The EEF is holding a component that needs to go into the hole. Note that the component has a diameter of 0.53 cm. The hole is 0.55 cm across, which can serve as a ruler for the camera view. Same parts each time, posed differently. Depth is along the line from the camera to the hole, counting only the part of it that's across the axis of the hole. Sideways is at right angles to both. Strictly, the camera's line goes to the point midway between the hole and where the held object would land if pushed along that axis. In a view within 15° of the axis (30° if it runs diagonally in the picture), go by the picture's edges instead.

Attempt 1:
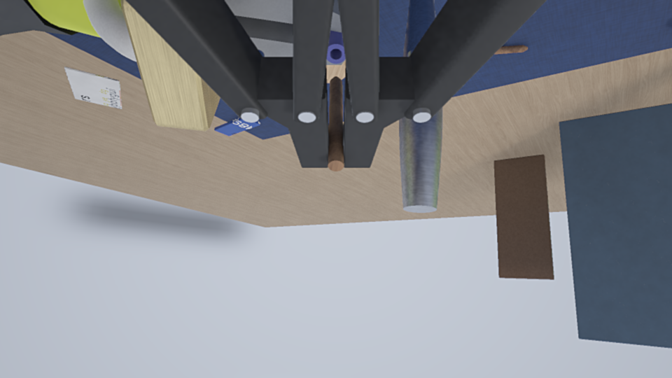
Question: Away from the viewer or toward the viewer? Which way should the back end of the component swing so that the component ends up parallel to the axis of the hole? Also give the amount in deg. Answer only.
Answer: 0.0°
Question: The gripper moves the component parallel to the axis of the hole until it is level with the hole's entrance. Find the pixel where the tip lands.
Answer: [336, 54]
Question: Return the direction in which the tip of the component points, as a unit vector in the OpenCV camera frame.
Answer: [0.00, -0.77, 0.64]
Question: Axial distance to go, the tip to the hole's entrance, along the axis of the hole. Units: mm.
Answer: 18.4 mm

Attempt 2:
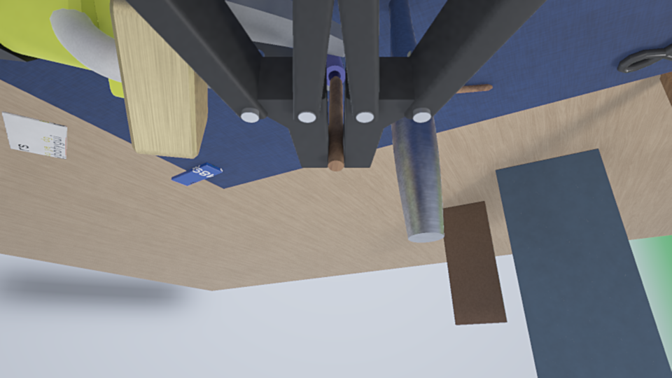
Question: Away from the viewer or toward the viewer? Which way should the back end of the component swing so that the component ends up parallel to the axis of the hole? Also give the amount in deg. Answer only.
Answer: Toward, 6.0°
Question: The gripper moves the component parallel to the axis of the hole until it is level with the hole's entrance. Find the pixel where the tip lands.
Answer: [334, 73]
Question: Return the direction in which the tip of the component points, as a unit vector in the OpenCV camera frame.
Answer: [0.00, -0.77, 0.64]
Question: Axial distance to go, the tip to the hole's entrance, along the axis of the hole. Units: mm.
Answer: 4.6 mm

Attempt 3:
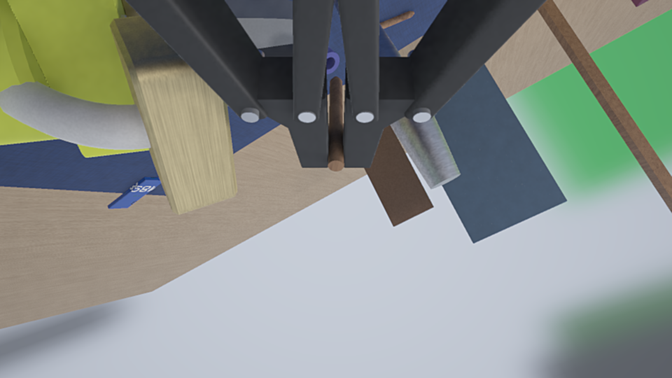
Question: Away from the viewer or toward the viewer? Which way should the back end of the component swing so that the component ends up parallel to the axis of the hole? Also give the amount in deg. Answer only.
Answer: Away, 20.2°
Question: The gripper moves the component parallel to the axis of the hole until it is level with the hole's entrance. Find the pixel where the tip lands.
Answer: [329, 72]
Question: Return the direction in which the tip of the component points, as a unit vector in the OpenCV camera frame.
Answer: [0.00, -0.77, 0.64]
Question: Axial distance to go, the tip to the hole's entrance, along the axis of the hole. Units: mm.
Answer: 5.0 mm

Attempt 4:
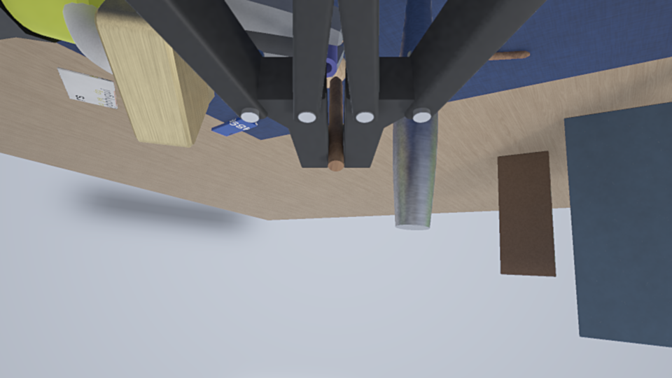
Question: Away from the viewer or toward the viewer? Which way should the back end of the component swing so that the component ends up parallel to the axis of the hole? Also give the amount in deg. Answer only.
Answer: Away, 1.1°
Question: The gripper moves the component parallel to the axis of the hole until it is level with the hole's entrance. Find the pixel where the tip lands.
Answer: [336, 68]
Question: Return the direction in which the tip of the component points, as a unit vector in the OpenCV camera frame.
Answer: [0.00, -0.77, 0.64]
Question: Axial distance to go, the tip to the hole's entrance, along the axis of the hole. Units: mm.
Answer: 7.3 mm

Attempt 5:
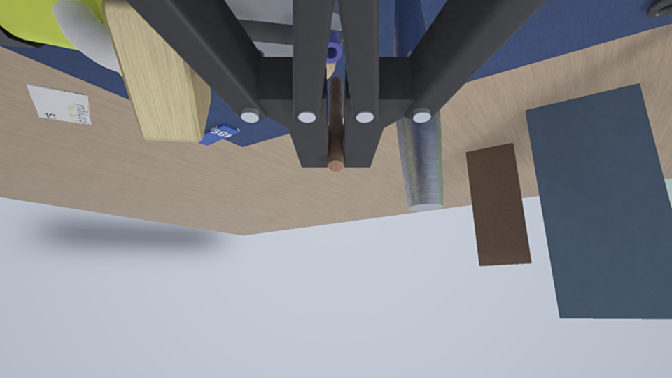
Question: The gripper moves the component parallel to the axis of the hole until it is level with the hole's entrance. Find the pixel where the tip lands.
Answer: [333, 62]
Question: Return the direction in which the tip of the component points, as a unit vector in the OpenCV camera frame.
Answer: [0.00, -0.77, 0.64]
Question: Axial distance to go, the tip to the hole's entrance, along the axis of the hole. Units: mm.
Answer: 12.1 mm

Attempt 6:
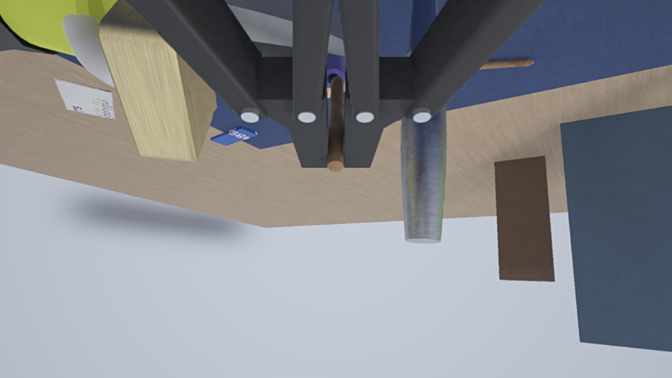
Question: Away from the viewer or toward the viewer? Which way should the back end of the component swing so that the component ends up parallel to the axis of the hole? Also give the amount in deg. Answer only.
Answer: Toward, 0.4°
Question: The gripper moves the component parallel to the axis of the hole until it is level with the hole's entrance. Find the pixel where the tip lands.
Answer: [337, 77]
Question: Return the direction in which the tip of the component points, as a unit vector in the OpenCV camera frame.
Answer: [0.02, -0.77, 0.64]
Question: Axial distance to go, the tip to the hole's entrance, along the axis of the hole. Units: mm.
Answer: 0.2 mm

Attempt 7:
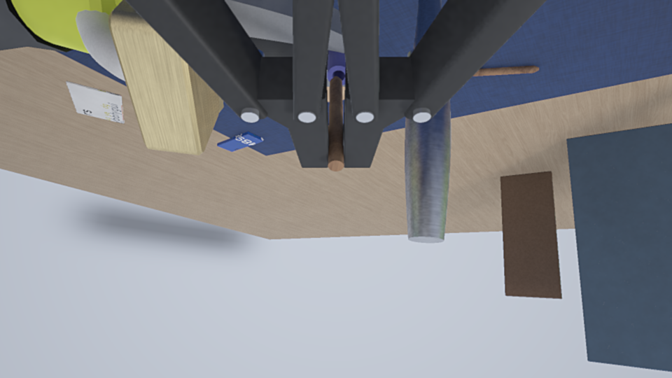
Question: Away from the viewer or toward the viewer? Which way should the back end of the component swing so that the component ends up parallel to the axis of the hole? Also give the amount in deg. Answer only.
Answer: Toward, 1.8°
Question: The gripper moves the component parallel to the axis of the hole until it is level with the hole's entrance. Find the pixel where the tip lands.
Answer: [336, 74]
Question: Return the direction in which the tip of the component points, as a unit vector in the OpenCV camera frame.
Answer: [0.00, -0.77, 0.64]
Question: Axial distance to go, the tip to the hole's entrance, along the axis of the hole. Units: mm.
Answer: 3.0 mm
